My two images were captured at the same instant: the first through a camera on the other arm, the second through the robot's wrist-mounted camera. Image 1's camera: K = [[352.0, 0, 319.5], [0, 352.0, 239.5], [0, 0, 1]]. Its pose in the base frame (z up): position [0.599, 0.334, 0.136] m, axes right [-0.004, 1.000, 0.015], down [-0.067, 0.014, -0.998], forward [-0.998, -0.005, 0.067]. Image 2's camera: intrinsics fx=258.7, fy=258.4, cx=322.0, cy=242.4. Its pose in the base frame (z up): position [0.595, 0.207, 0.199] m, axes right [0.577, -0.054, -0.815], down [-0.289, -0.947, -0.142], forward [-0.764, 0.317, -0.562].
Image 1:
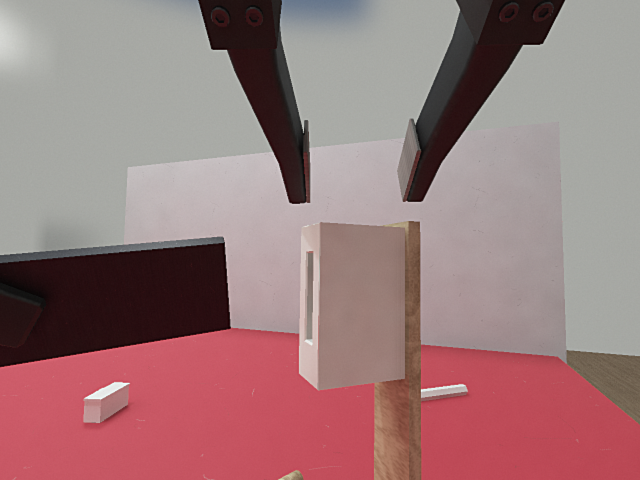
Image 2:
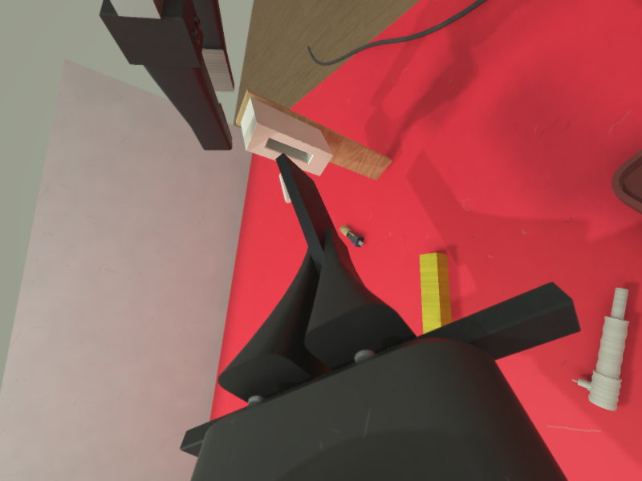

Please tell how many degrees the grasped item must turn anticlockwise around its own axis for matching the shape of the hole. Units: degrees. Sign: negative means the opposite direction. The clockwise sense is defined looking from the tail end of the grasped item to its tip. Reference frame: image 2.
+24
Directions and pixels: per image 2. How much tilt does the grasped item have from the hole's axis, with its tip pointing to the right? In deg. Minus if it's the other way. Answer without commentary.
-2
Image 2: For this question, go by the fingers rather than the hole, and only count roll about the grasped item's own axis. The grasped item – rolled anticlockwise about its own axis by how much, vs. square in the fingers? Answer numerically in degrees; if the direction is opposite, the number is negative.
0
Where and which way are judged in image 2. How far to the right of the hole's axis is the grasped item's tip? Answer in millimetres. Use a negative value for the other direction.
-0.6
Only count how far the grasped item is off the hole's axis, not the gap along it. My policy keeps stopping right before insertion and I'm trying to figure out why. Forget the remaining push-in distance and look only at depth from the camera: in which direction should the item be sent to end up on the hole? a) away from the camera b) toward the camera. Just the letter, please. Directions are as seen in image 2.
a
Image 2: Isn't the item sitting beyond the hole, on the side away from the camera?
No
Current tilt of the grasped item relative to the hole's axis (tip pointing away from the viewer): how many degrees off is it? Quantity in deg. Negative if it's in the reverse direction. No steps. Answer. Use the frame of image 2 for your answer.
-8
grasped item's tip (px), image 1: (227, 283)
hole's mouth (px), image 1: (308, 296)
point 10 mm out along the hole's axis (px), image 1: (284, 297)
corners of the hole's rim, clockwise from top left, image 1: (306, 253), (313, 252), (311, 343), (304, 339)
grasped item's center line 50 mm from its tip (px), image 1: (57, 305)
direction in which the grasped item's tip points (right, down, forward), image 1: [0.94, -0.09, 0.32]
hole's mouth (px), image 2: (290, 151)
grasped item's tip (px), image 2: (296, 170)
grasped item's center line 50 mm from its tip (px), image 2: (323, 235)
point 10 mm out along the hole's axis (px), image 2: (292, 159)
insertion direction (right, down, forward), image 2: [-0.28, -0.76, 0.59]
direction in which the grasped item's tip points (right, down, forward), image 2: [-0.33, -0.82, 0.47]
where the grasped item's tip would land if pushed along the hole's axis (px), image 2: (285, 142)
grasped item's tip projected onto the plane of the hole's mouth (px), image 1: (313, 283)
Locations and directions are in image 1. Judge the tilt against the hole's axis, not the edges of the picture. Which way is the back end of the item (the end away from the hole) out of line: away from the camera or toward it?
Away from the camera
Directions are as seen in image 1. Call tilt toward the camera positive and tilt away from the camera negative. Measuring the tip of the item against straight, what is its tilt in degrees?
+5°
